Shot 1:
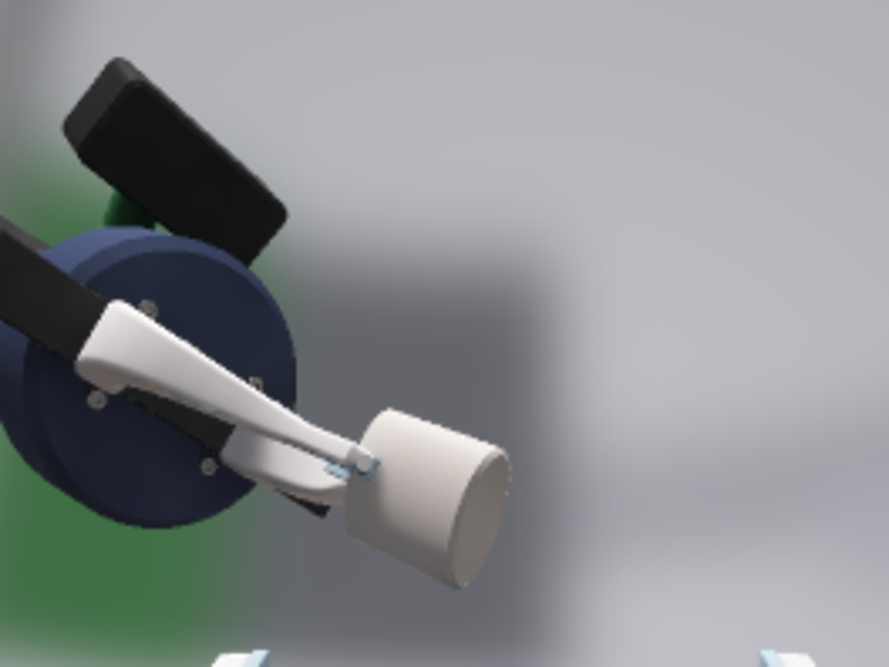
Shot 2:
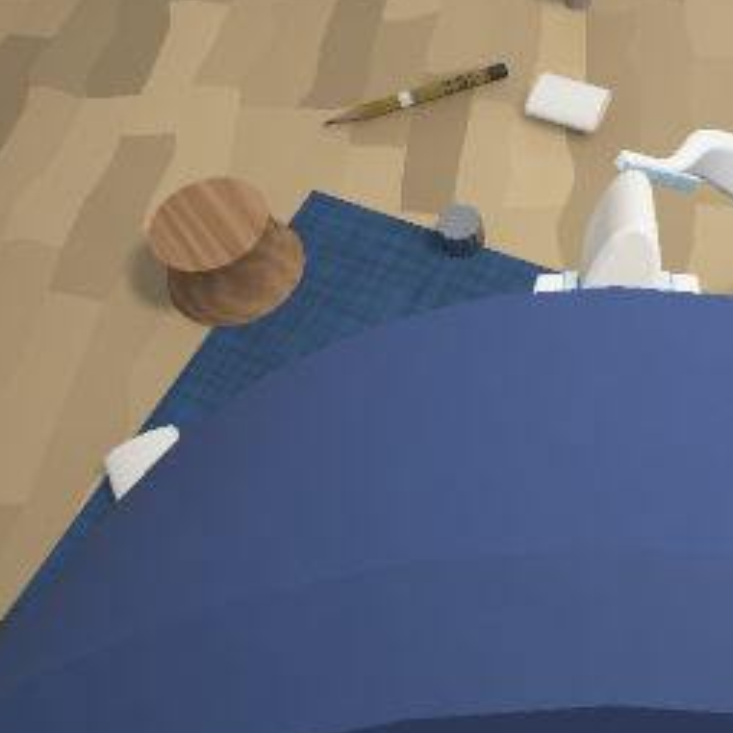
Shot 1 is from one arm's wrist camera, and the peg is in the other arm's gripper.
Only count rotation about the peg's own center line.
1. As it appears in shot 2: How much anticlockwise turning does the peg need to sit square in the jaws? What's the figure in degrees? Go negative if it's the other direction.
16
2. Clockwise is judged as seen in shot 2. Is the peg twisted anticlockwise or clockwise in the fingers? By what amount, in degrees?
16° clockwise
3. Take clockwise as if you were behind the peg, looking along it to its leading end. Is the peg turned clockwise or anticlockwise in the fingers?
clockwise
